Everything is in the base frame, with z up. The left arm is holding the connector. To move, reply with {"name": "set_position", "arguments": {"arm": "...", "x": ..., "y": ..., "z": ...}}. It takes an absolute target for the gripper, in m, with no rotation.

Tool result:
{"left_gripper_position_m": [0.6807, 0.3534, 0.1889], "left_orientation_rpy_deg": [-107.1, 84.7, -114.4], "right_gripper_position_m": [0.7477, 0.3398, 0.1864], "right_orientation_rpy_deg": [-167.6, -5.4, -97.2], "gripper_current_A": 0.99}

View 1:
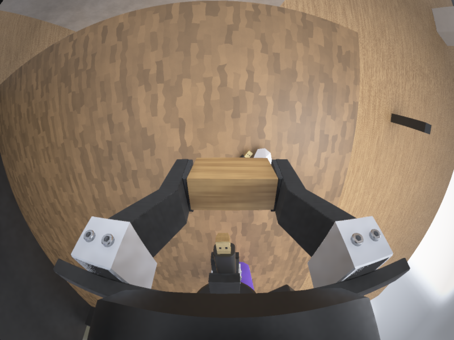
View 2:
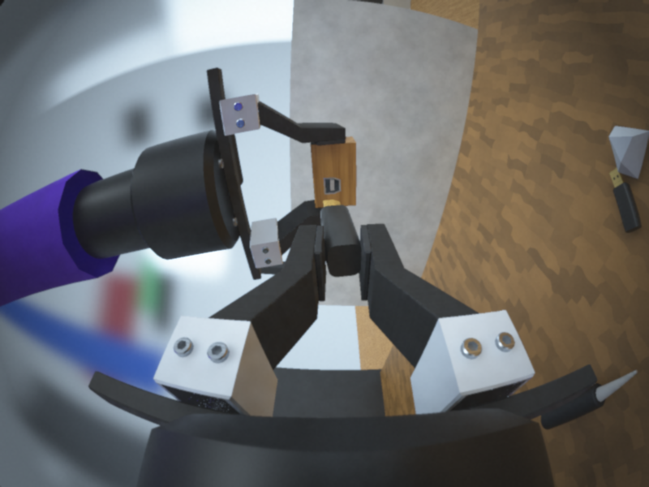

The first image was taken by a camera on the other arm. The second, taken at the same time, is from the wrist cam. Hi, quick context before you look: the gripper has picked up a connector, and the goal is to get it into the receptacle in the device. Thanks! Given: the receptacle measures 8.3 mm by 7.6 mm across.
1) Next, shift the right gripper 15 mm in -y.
{"name": "set_position", "arguments": {"arm": "right", "x": 0.7477, "y": 0.3248, "z": 0.1864}}
